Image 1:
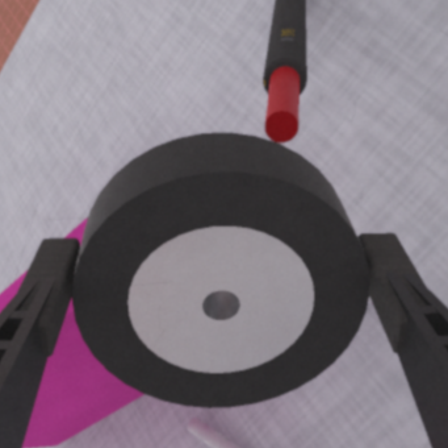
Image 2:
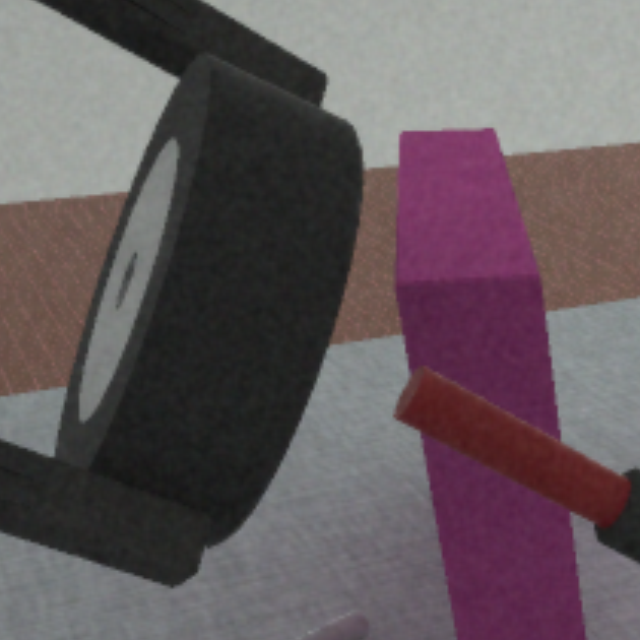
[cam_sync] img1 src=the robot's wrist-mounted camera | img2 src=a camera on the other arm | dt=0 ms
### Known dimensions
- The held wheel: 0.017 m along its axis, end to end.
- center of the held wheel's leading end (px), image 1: (215, 254)
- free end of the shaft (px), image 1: (281, 127)
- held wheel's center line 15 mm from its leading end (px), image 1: (220, 298)
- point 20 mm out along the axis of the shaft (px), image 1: (278, 172)
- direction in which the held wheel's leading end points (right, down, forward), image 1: [-0.02, -0.56, 0.83]
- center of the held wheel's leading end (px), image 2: (275, 336)
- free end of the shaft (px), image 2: (408, 392)
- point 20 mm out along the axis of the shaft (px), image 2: (234, 298)
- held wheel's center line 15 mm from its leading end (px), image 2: (146, 288)
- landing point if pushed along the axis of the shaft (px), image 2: (366, 385)
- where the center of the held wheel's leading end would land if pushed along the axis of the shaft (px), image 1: (221, 224)
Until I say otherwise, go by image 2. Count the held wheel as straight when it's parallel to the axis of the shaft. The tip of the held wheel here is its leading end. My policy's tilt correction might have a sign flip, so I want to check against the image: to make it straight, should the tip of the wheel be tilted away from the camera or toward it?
The tip should be tilted toward the camera.
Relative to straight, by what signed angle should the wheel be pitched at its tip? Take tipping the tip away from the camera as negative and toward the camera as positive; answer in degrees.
+5.6°
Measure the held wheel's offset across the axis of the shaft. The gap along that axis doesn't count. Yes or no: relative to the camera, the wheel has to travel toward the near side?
Yes
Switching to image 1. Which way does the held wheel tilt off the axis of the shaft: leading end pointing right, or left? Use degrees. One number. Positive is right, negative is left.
-9.8
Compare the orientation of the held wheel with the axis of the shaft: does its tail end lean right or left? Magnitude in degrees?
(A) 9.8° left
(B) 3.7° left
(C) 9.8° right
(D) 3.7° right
C
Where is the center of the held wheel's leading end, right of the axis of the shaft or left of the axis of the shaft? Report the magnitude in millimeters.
left, 9.6 mm
